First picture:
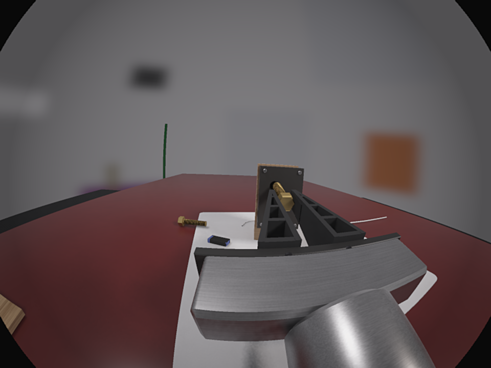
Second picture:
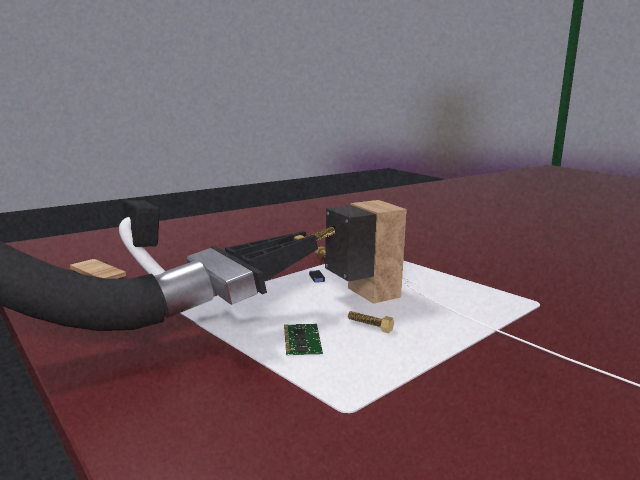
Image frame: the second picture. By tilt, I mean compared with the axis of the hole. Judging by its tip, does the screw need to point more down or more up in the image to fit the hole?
down
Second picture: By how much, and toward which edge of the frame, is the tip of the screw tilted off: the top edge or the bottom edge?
11° toward the top edge
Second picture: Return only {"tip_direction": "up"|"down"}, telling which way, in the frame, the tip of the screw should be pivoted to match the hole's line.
{"tip_direction": "down"}
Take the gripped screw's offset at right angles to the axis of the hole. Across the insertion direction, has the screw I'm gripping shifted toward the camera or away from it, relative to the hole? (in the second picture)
It has shifted toward the camera.
